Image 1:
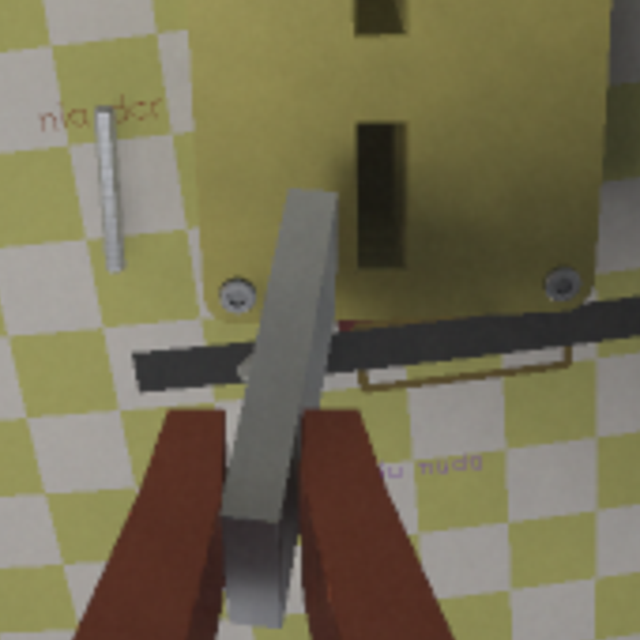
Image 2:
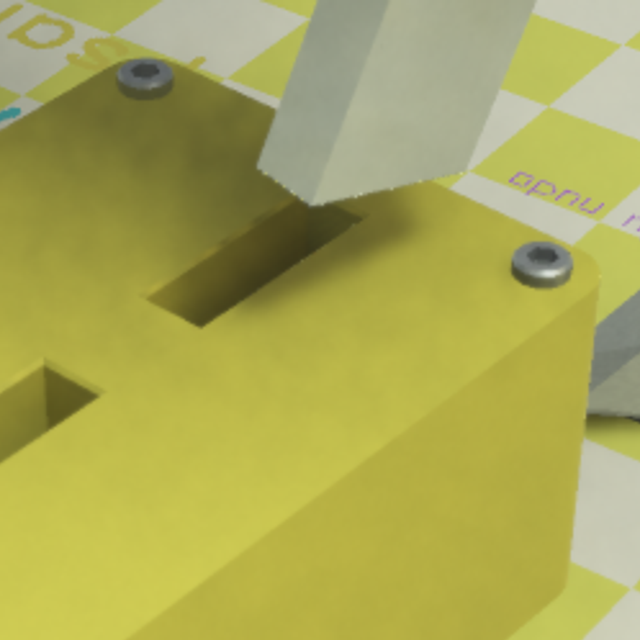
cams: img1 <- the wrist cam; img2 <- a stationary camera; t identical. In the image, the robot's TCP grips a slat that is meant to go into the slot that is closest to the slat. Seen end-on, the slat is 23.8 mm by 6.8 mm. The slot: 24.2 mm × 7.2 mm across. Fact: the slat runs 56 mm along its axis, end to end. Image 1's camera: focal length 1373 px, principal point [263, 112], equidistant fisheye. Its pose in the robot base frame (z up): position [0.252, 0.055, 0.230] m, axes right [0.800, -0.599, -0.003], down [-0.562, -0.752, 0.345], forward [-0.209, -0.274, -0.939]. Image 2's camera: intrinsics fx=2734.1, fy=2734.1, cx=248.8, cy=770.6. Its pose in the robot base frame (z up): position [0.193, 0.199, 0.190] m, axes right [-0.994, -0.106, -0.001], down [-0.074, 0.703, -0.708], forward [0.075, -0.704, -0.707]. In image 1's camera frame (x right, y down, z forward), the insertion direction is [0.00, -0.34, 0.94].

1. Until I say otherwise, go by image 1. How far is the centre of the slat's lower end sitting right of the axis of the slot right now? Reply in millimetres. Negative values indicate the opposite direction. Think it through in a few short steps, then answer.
Tip at [313, 250], slot at [381, 197]
Gap along the axis ≈ 12.7 mm
Pushed straight in, it lands at [310, 214]
Its miss has a component of 72.7 px left
Scale that way ≈ 6.54 px/mm
Offset = 72.7 / 6.54 = 11.1 mm
Answer: -11.1
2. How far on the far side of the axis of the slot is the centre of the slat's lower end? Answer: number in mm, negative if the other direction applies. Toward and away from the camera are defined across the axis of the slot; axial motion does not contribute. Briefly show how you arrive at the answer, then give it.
Image 1: tip at [313, 250], slot at [381, 197]
Image 2: tip at [363, 171], slot at [256, 254]
Let g be the gap along the axis, d the offset away from image 1's camera, and s the offset to the right in image 1
s ≈ -11.1 mm
In image 1 it looks 5.7 mm out along the axis: 0.41 g + 0.91 d + 0.06 s = 5.7
In image 2 it looks 7.5 mm out along the axis: 0.83 g + 0.46 d + 0.32 s = 7.5
Solving: g = 12.6 mm, d = 1.3 mm
Answer: 1.3
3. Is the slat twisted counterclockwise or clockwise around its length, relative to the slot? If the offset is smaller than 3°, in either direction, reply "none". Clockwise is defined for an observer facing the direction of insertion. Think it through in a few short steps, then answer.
Across its tip, its midline runs from [289, 248] to [336, 252]
Matched to the slot, that would run from [289, 249] to [336, 252]
So it's rolled about 2° clockwise
Answer: none
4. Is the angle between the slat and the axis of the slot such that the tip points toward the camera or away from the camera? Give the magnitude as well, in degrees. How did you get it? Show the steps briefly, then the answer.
If it were straight, the slat would be seen about 26° from end-on
It's seen about 44° from end-on
Its back end leans 44 - 26 = 18° away from the camera, so its tip points toward the camera
Answer: toward, 18°
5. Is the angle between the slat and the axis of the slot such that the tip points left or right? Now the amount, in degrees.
right, 11°
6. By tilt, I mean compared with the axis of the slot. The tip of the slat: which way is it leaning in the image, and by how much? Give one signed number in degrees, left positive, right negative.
-11°
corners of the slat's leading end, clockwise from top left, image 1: [288, 187], [337, 191], [335, 309], [290, 305]
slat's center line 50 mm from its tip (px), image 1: [259, 535]
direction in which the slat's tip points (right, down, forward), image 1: [0.15, -0.61, 0.77]
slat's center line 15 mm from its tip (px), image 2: [421, 22]
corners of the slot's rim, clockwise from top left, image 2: [143, 295], [308, 188], [364, 214], [200, 324]
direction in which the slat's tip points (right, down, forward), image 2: [-0.32, 0.75, 0.58]
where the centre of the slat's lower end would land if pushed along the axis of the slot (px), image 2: [359, 286]
